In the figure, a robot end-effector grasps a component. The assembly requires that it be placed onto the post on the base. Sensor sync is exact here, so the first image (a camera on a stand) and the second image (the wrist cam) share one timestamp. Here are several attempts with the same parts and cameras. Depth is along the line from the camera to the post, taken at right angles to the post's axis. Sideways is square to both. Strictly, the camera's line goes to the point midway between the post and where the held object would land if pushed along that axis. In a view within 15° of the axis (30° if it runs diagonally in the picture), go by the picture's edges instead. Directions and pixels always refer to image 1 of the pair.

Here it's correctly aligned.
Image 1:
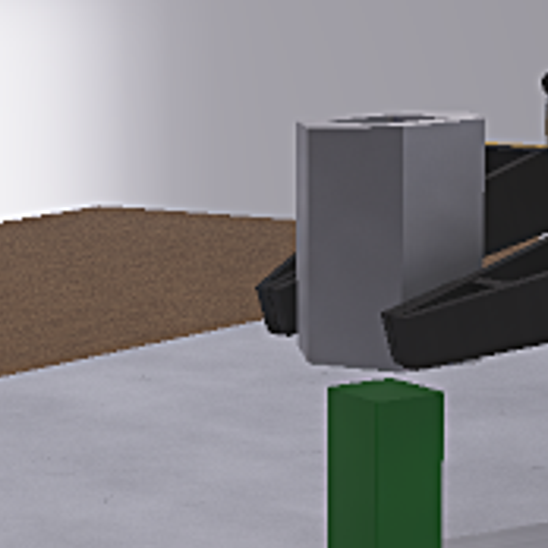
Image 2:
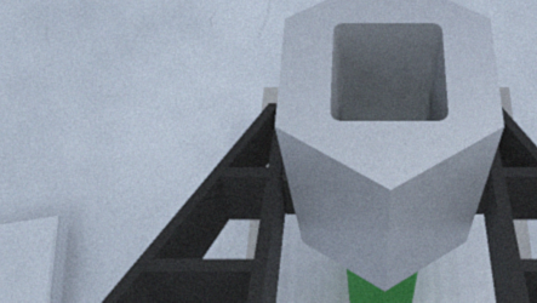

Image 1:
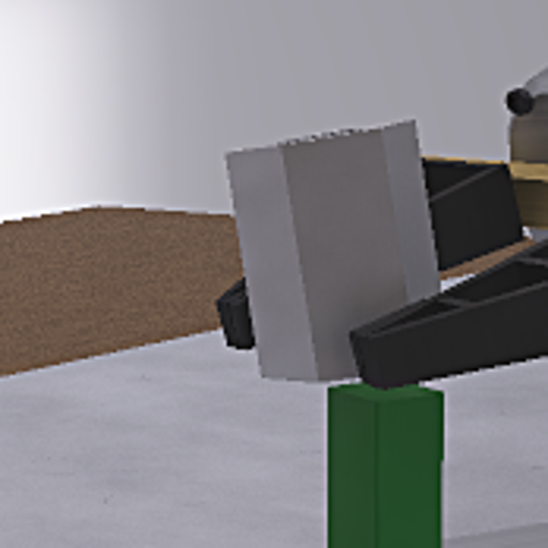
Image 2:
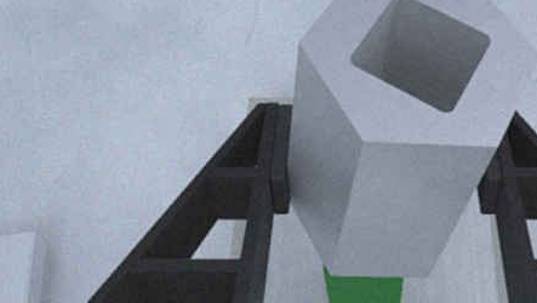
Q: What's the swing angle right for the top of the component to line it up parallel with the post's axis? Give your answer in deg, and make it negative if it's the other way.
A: 8

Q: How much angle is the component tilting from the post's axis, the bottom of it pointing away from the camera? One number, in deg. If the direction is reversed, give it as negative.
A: -3

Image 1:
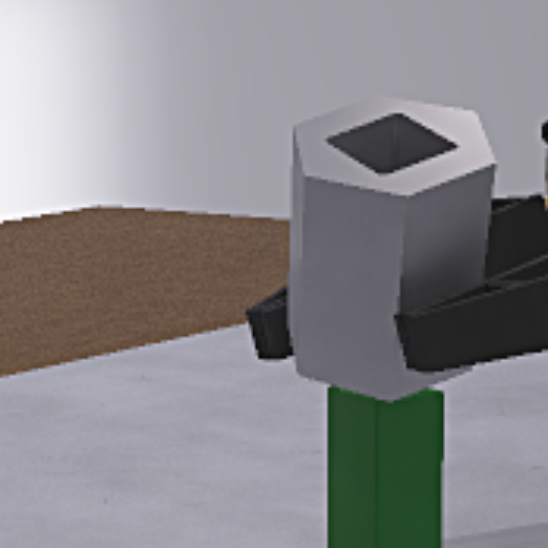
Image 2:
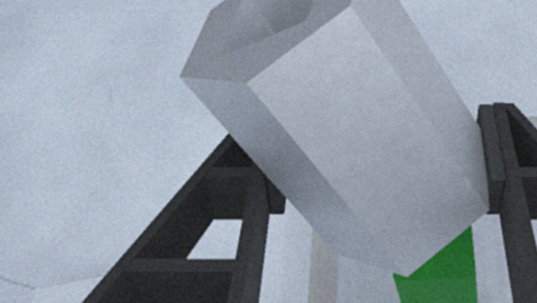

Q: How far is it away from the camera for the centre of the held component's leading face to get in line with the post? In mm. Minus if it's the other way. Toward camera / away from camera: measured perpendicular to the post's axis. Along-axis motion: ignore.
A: 4

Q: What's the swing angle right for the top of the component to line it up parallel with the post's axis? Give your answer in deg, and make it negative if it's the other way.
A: -3

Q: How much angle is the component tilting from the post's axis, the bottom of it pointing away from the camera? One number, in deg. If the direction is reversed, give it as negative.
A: 26

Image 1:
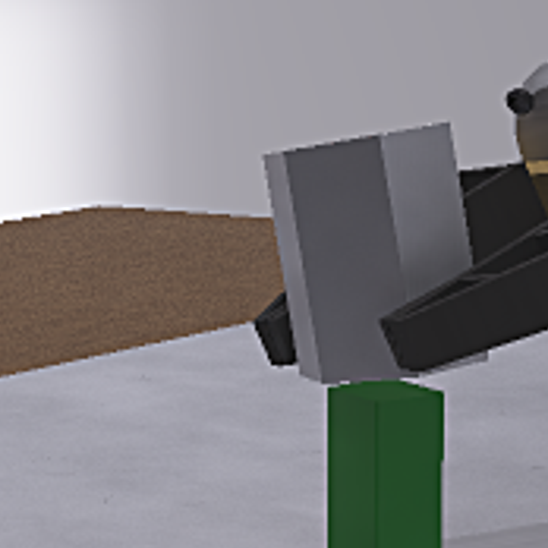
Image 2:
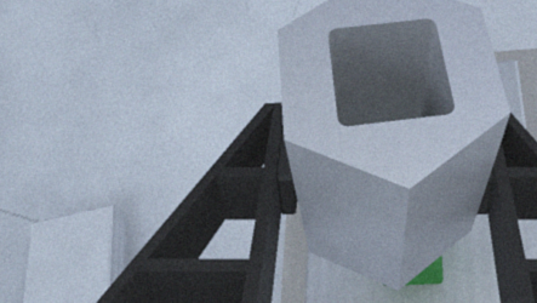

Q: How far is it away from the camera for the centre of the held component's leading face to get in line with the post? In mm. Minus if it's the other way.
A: -1

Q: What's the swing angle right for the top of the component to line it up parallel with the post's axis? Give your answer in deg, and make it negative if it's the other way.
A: 9

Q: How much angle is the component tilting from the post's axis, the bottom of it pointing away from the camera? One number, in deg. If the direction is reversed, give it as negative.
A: -5

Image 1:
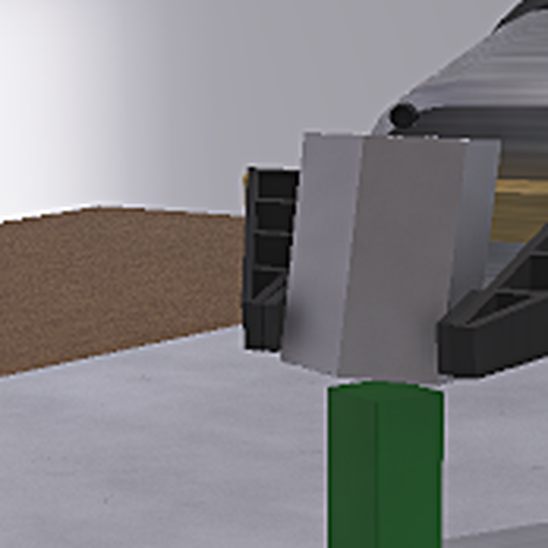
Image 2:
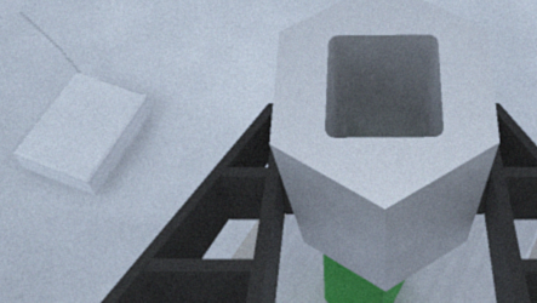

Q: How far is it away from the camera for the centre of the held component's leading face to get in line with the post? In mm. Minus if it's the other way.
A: -1

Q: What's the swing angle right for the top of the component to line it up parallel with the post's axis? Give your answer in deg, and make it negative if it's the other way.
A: -5

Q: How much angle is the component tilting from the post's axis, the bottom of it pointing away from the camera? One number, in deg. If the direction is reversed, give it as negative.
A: -5
